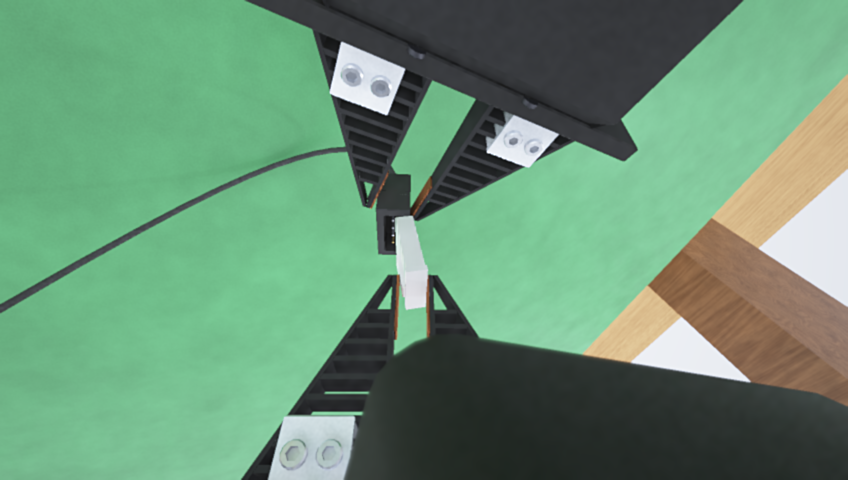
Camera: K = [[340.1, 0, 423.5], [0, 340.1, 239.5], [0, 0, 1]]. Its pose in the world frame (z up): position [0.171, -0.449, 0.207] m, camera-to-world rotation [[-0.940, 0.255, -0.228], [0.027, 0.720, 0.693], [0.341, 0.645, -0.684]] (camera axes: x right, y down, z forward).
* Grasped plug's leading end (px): [404, 234]
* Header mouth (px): [393, 234]
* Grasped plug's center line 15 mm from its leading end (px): [410, 263]
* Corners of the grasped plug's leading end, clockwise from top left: [395, 217], [412, 215], [412, 250], [396, 252]
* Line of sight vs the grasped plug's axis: 45.3°
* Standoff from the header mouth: 3.3 mm
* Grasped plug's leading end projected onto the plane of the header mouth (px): [404, 229]

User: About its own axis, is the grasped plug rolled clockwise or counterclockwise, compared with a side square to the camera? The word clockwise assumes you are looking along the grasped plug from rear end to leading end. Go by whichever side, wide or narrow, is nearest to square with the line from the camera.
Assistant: Clockwise

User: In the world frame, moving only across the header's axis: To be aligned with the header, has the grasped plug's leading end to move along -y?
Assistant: No

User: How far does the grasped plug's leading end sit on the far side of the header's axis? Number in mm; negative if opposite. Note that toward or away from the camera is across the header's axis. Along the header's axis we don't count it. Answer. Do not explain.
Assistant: -3.5

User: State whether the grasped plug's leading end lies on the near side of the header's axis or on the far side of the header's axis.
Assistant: Near side

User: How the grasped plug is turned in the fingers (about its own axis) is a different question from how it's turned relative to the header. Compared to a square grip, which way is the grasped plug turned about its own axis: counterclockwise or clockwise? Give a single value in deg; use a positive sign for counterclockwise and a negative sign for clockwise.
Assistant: 0.0

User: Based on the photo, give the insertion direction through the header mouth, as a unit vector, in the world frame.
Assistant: [-0.33, -0.04, -0.94]

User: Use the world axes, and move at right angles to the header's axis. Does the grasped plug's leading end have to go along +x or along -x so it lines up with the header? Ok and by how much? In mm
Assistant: 4.6 mm +x

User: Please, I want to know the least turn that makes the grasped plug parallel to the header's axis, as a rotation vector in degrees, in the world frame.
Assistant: [0, 10, 0]

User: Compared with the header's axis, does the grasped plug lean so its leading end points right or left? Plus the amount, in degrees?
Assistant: 10.3° left

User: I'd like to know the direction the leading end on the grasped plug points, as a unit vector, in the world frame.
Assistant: [-0.16, -0.04, -0.99]
